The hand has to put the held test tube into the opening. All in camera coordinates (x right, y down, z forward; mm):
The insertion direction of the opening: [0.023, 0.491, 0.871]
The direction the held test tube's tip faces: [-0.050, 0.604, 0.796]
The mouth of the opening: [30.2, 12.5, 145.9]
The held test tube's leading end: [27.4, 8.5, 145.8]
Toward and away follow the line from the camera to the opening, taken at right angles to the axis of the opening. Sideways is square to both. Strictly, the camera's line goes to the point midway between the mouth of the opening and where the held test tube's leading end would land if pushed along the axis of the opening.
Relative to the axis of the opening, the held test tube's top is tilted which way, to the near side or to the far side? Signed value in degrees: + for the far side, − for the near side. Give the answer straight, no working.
8.8

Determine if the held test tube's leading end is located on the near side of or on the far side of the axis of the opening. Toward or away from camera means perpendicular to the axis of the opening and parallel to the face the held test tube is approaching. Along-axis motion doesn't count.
far side

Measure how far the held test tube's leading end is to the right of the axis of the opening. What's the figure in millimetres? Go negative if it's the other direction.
-3.9

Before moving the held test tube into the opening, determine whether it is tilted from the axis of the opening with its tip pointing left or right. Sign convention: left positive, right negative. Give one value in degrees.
0.9
